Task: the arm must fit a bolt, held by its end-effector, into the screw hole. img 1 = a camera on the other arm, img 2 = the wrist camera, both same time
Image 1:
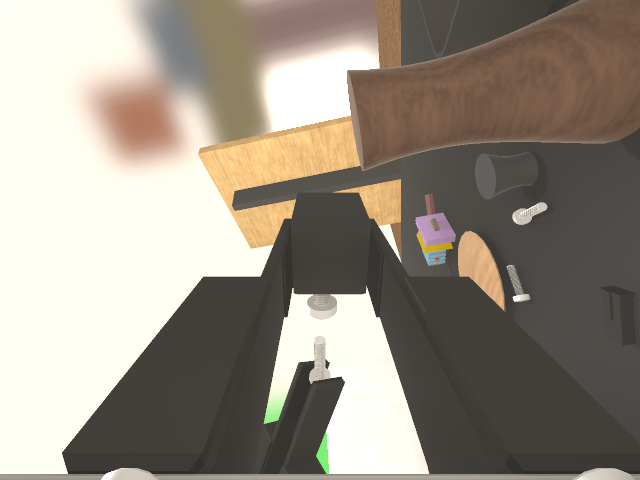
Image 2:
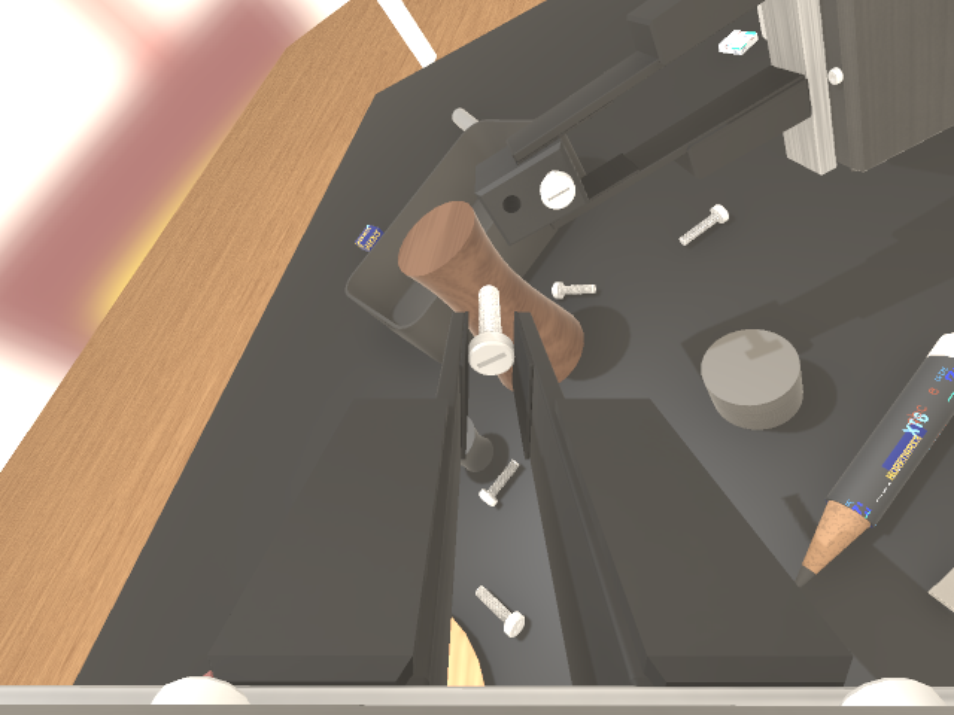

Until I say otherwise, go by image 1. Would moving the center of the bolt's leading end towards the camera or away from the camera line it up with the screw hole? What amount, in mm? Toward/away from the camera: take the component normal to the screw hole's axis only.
towards, 10 mm

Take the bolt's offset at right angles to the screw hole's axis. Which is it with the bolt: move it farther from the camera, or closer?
Move it closer to the camera, 10 mm.

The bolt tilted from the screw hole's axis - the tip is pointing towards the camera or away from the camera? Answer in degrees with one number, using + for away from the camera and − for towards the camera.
0.2
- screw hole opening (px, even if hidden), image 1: [321, 263]
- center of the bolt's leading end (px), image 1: [319, 339]
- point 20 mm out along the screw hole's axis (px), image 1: [321, 303]
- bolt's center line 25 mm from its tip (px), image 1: [320, 375]
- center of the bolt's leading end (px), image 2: [488, 293]
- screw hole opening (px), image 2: [511, 204]
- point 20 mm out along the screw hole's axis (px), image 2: [515, 230]
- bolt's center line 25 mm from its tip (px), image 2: [491, 350]
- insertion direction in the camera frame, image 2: [0.00, -0.67, 0.74]
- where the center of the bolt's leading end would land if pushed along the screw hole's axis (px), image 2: [486, 216]
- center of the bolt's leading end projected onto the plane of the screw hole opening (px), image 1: [319, 252]

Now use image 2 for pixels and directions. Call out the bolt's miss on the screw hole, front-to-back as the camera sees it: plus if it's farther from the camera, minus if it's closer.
+4 mm

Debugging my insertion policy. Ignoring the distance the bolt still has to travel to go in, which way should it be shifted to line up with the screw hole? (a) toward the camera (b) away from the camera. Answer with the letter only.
a
